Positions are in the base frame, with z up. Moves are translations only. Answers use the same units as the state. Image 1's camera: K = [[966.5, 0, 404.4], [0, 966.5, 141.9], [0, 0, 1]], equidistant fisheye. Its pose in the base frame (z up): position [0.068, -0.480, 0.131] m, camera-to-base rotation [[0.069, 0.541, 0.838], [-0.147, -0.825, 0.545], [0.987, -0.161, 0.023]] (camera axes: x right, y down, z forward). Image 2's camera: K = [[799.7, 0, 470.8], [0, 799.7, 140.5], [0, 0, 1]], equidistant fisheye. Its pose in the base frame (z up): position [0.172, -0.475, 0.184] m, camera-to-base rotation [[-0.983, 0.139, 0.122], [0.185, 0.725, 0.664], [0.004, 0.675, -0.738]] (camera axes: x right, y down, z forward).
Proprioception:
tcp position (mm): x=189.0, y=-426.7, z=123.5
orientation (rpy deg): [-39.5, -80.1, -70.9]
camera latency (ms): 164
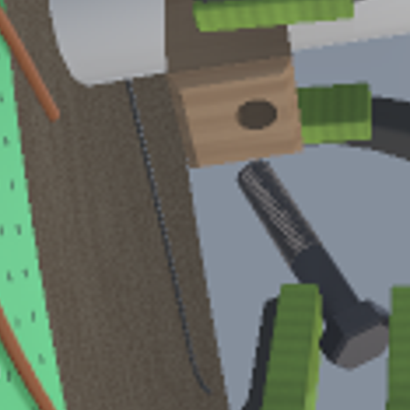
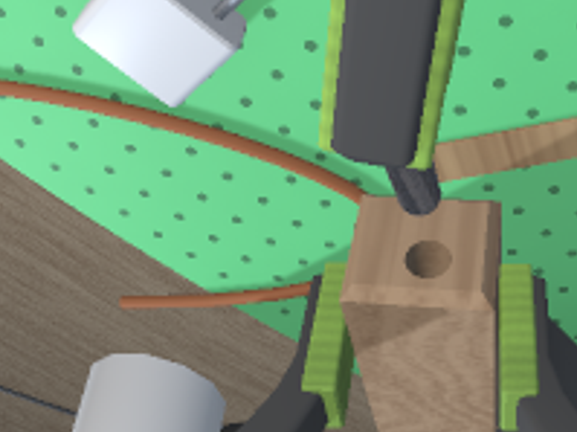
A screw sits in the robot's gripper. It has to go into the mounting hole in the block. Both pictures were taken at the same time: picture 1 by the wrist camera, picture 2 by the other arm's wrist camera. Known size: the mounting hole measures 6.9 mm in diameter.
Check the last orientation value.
[-39.5, -80.1, -70.9]
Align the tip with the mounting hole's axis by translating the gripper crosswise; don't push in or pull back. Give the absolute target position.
x=188.6, y=-426.5, z=125.2
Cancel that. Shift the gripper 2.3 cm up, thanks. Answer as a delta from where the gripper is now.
x=0.0, y=0.0, z=23.0
